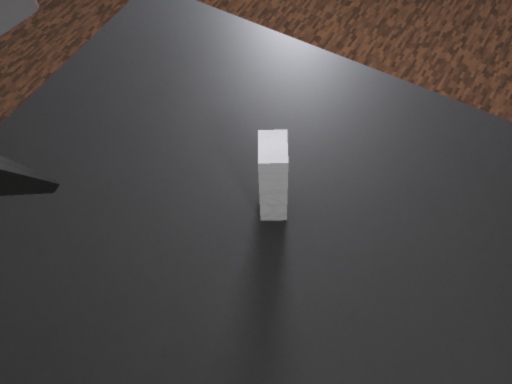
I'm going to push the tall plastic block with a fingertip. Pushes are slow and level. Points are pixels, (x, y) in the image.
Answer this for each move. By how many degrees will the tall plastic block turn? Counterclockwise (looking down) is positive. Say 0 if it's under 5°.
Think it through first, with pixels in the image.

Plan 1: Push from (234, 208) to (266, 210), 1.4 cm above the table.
Center of mass: (273, 177)
Looking along the push, its line passes 1.6 cm right of the center of mass.
Pushing on the right turns it counterclockwise.
Answer: 18
